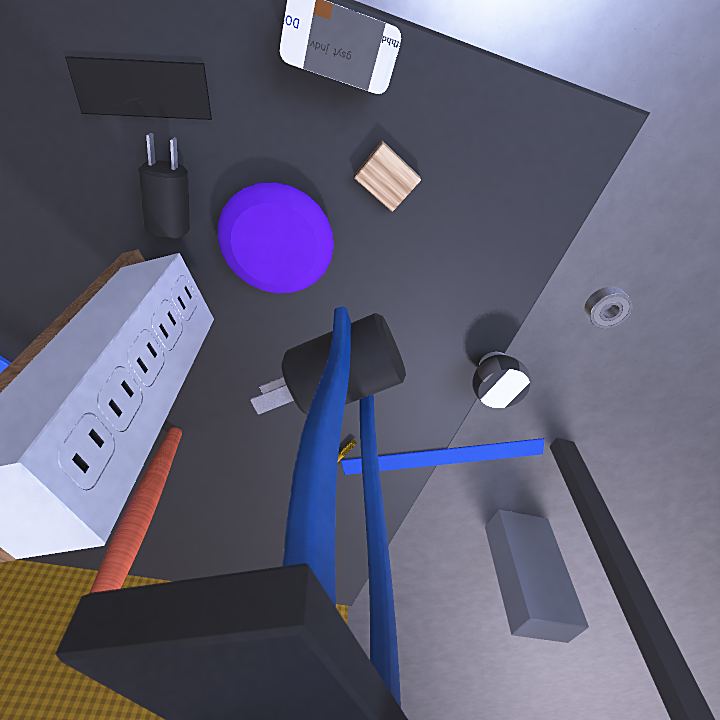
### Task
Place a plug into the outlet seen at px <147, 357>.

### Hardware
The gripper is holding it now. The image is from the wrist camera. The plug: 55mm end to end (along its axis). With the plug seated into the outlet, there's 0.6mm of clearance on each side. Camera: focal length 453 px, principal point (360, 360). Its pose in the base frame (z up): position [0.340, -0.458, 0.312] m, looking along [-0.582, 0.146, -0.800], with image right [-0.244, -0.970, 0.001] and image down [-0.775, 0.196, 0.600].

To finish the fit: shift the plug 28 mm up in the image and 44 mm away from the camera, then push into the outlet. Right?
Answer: Not yet. Tilt the plug's rear end 10° down in the image, pivoting on its tip. Twist it 19° counterclockwise, as seen from its rear end. Then make that move, and guide it straight in.
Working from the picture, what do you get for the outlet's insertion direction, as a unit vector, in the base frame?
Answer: [0.00, 1.00, 0.00]
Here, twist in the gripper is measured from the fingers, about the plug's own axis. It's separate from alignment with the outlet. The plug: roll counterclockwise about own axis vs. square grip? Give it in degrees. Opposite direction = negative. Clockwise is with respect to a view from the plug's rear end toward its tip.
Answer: -21
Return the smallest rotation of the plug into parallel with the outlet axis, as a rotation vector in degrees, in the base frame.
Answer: [-5, 0, -9]
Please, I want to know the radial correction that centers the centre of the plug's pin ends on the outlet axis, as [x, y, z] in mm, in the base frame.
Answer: [-1.6, 0.0, -51.8]
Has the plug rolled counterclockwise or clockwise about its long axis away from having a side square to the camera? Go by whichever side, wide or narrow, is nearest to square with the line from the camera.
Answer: counterclockwise
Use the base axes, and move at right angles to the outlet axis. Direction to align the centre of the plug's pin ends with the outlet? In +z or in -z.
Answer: -z
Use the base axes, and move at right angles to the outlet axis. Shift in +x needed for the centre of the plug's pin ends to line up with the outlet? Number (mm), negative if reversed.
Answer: -2
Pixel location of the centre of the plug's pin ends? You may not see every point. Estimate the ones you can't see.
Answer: (258, 400)
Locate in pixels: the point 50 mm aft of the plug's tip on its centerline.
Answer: (380, 350)
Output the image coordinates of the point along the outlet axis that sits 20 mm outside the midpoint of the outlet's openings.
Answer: (184, 349)
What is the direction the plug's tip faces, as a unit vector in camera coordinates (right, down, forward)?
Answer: [-0.91, 0.37, 0.17]
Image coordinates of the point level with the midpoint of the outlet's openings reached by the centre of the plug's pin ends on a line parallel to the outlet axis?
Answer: (96, 431)
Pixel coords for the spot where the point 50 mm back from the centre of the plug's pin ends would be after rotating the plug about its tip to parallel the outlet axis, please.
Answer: (388, 374)
